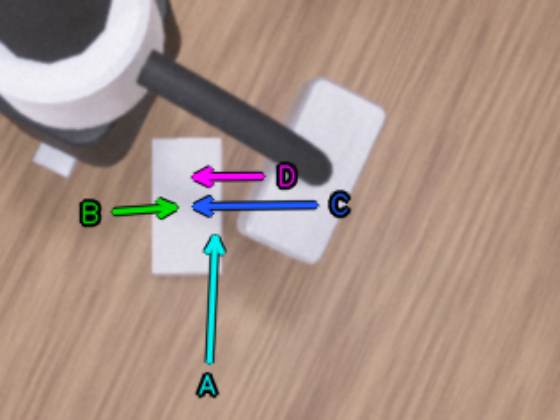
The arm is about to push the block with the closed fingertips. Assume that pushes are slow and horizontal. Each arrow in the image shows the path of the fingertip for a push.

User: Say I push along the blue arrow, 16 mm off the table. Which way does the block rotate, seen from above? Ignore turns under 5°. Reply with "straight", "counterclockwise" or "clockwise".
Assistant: straight
